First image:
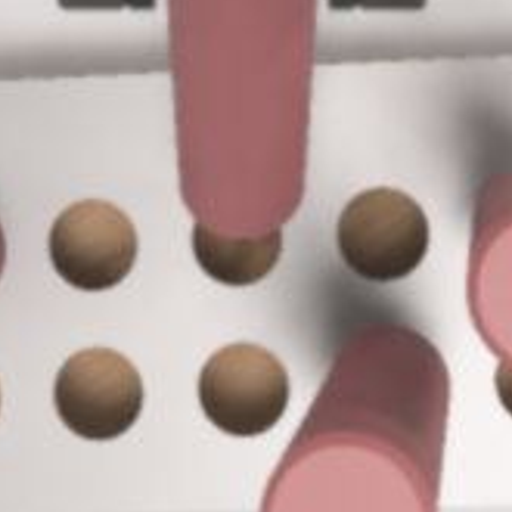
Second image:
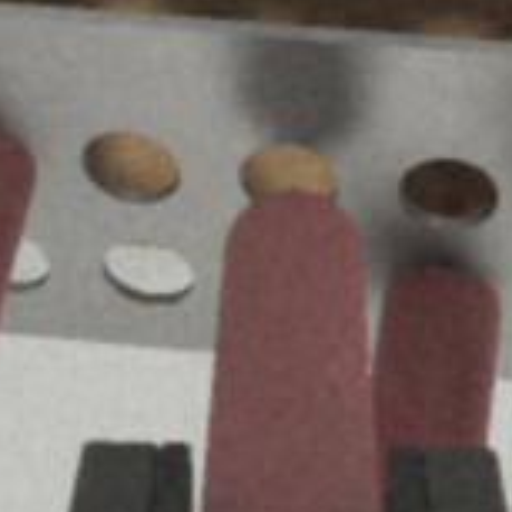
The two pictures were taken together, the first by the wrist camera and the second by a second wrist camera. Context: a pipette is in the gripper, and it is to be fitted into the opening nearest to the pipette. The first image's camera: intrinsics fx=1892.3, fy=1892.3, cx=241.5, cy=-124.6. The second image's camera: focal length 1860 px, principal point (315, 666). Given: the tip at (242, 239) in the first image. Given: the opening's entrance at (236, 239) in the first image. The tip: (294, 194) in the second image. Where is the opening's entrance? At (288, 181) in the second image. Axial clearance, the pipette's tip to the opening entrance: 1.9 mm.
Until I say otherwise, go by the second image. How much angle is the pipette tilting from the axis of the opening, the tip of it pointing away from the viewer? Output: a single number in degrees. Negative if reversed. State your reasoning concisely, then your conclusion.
If it were straight, the pipette would be seen about 48° from end-on
It's seen about 21° from end-on
Its tail end leans 48 - 21 = 27° toward the viewer, so its tip points away from the viewer
=> 27
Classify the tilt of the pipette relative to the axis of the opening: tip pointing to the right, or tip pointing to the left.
left
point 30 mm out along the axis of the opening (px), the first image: (200, 260)
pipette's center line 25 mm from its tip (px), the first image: (242, 151)
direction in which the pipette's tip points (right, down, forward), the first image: [0.00, 0.55, 0.83]
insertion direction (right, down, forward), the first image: [0.13, 0.11, 0.99]
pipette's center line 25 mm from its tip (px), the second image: (292, 286)
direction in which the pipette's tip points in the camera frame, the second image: [0.00, -0.57, 0.82]
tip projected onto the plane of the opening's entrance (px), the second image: (296, 181)
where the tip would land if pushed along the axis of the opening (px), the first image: (243, 238)
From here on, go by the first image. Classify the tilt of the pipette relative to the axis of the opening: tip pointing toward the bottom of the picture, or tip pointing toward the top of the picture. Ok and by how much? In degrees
27° down
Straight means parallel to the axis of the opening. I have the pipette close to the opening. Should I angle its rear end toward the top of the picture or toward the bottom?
Bottom
